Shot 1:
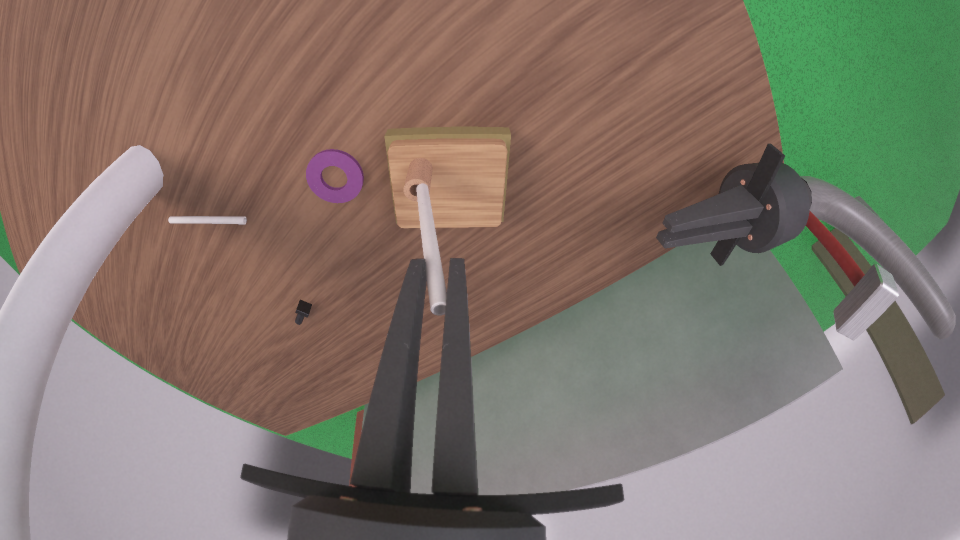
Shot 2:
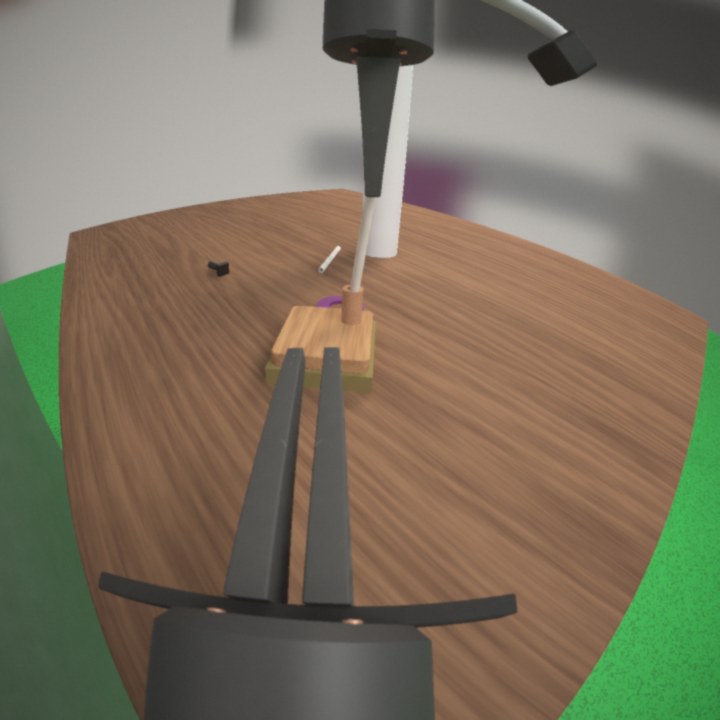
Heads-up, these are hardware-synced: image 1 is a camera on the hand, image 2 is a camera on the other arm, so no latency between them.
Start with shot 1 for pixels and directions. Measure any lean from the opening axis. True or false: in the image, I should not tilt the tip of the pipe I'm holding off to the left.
True

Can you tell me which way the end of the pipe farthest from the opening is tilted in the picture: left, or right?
Right

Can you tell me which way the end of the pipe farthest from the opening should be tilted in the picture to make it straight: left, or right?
Left

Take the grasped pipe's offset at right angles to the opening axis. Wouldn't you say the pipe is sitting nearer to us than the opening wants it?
Yes

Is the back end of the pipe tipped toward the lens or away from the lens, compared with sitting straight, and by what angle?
Toward the lens, 7°

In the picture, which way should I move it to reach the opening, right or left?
left

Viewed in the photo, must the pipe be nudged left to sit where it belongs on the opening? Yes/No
Yes
